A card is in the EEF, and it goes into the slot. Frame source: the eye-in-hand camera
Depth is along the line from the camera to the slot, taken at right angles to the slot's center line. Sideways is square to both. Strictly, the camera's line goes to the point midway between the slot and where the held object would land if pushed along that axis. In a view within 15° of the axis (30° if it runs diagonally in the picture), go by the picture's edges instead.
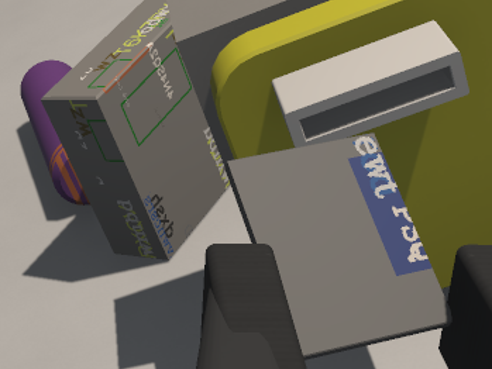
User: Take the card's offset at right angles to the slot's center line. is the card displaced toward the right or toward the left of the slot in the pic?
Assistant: toward the left
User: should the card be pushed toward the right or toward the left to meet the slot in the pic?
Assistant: toward the right
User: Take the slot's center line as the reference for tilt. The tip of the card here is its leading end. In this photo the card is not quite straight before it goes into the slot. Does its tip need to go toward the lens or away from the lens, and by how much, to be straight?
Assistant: Away from the lens, 34°
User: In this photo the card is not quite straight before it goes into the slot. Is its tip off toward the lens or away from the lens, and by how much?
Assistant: Toward the lens, 34°
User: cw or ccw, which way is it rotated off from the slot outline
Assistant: cw
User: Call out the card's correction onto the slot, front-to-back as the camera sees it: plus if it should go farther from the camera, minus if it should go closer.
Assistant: +10.1 mm
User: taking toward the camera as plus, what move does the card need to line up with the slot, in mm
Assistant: -10.1 mm
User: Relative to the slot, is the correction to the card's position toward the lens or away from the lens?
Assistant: Away from the lens
